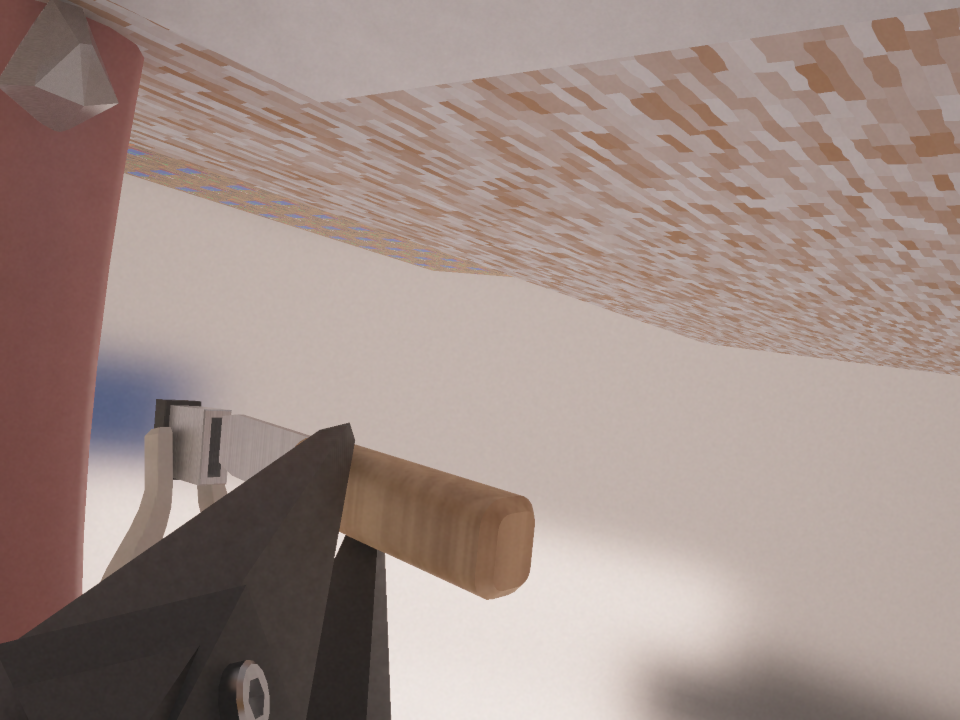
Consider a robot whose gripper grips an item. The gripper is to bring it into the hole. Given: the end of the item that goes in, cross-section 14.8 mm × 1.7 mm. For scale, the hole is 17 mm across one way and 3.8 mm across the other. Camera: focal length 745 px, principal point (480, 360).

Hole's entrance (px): (215, 447)
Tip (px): (222, 439)
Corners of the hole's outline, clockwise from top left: (211, 417), (224, 417), (220, 477), (207, 477)
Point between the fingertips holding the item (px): (353, 479)
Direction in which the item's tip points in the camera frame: [-0.70, -0.10, 0.71]
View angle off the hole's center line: 24°
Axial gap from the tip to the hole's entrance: 27.5 mm
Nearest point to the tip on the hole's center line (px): (261, 456)
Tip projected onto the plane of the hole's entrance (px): (179, 431)
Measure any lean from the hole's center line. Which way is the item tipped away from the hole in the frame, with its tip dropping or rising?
rising
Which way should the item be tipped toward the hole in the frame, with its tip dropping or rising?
dropping
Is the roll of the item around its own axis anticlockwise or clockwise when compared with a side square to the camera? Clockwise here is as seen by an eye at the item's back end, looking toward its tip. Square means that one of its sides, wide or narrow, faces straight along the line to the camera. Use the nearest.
Anticlockwise
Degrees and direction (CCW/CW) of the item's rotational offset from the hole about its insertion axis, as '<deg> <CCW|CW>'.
2 CCW
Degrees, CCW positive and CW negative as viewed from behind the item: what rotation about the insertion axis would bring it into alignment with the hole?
-2°
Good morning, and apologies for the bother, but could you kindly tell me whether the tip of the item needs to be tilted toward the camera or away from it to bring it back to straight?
Away
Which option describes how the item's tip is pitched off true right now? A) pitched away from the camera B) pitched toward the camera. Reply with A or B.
B
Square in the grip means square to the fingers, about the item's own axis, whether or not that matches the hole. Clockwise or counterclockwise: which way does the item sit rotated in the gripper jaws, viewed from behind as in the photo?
Clockwise
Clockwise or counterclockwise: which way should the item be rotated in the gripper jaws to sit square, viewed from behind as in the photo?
Counterclockwise
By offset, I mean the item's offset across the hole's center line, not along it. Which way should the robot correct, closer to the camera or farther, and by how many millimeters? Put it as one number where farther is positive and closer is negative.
+11.4 mm
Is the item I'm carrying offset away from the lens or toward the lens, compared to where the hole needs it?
It's offset toward the lens.
